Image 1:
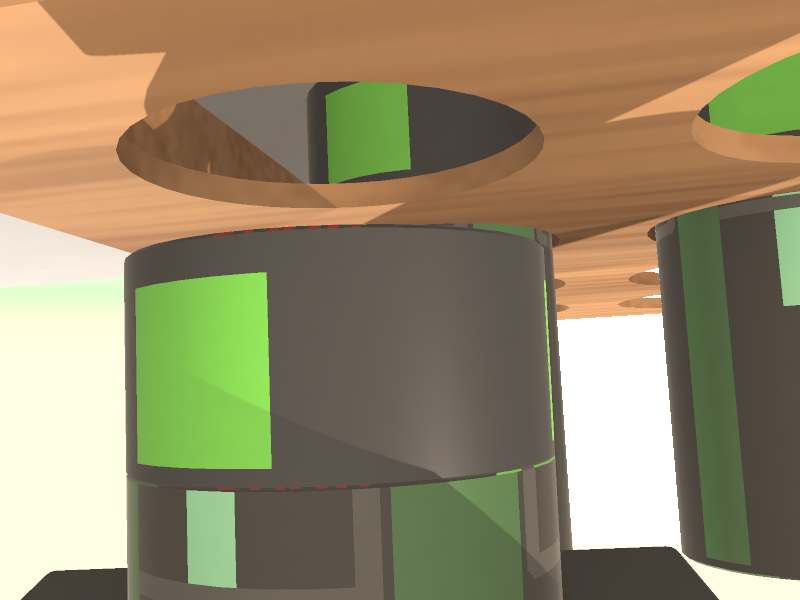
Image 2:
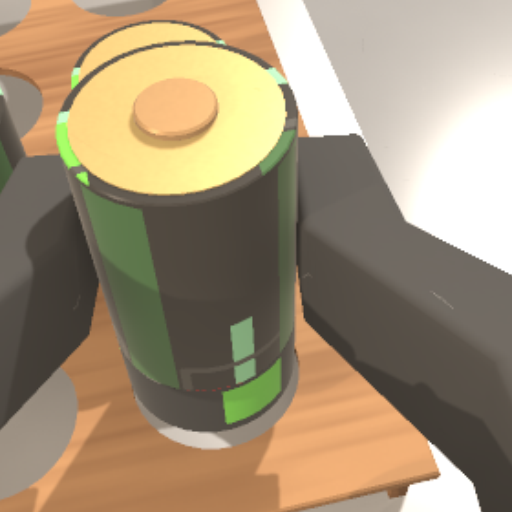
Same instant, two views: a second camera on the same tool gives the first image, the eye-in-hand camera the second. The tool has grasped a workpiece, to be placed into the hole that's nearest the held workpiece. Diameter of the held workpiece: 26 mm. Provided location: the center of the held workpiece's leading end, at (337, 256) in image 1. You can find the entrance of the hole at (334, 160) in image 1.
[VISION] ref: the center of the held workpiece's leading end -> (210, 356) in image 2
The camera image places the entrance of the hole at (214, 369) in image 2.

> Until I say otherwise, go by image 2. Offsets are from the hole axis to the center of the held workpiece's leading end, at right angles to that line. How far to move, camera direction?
1 mm away from the camera.
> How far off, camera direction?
1 mm too close to the camera.
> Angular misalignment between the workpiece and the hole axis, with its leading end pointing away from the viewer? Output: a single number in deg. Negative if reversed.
-2
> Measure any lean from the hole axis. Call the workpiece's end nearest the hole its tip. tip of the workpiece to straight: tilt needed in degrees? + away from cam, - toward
+2°
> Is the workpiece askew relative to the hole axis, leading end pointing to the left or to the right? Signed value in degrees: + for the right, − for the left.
-1
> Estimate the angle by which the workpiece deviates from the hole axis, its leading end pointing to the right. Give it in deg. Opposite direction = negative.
-1
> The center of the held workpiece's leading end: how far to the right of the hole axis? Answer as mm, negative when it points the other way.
0
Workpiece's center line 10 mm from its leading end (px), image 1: (343, 414)
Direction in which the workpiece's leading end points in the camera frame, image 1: [-0.04, -1.00, 0.08]
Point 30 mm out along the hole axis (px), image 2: (197, 261)
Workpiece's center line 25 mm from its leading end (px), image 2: (196, 257)
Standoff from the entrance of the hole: 7 mm
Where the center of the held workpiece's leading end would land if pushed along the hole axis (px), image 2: (214, 377)
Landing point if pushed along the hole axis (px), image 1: (334, 153)
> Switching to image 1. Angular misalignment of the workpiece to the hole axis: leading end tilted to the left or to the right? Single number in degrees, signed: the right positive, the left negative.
0
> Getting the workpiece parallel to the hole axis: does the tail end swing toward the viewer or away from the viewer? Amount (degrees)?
2° toward
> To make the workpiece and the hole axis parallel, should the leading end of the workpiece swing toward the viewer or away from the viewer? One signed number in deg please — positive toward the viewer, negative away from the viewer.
-2
